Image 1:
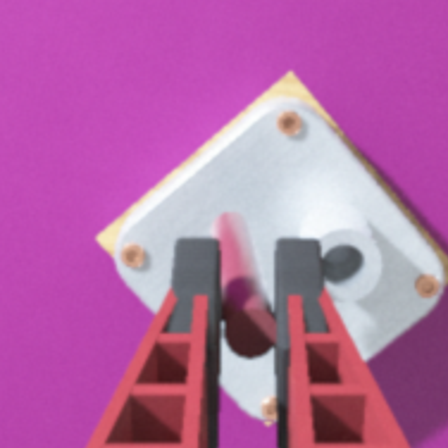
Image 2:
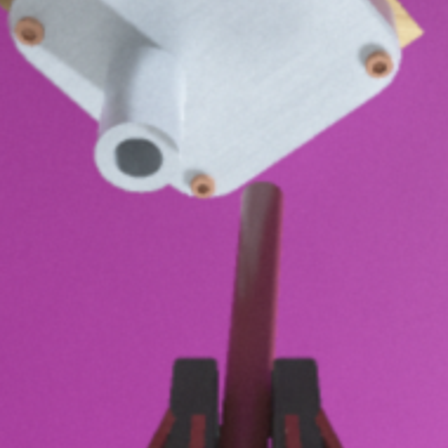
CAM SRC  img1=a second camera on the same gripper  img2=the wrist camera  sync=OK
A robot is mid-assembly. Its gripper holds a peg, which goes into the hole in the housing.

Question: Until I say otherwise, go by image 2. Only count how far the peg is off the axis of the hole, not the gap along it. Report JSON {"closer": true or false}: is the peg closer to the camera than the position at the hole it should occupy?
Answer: {"closer": false}
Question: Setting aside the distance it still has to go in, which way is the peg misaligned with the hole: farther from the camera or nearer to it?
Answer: Farther
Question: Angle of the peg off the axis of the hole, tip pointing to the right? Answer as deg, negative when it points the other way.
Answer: 3
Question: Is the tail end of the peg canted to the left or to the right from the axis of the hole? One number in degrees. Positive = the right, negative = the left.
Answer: -3
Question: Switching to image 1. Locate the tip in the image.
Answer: x=231, y=230
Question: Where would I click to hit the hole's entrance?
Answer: x=343, y=265
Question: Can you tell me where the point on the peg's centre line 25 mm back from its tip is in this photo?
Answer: x=238, y=267
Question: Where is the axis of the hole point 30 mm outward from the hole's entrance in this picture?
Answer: x=359, y=315
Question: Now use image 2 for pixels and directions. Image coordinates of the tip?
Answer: x=263, y=197
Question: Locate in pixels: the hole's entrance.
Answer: x=138, y=158
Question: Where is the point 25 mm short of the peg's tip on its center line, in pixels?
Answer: x=255, y=301
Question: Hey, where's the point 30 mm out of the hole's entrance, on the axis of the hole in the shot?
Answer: x=125, y=283
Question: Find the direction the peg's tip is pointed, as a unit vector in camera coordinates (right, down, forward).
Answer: [0.06, -0.75, 0.66]
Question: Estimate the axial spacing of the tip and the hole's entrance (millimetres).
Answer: 1.7
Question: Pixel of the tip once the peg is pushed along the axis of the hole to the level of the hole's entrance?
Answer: x=263, y=191
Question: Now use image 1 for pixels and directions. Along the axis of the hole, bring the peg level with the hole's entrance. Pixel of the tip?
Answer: x=231, y=228
